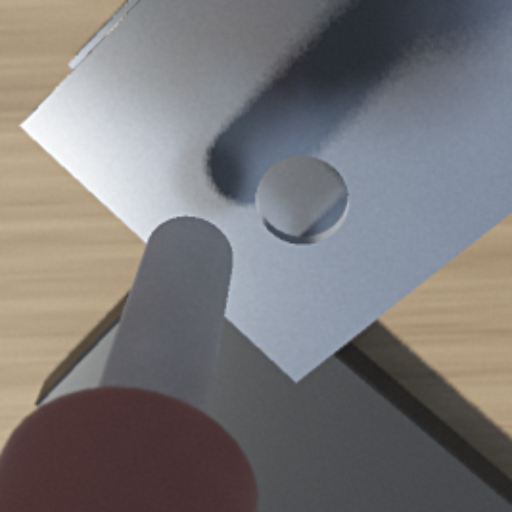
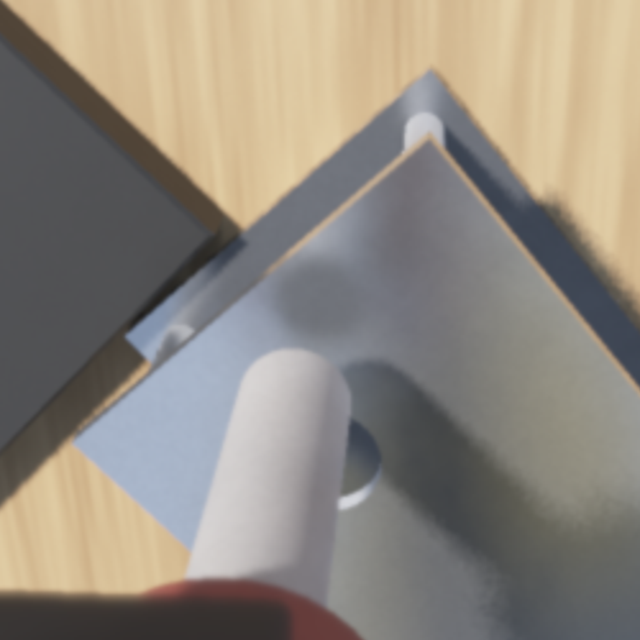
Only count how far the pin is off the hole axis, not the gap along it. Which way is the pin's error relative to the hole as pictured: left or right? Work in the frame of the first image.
Left

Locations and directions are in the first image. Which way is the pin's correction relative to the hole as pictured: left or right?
Right

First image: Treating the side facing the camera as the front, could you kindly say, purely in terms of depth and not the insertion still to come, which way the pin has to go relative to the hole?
Toward the front

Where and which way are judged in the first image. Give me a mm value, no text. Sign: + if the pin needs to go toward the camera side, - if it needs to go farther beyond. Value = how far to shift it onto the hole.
4.7
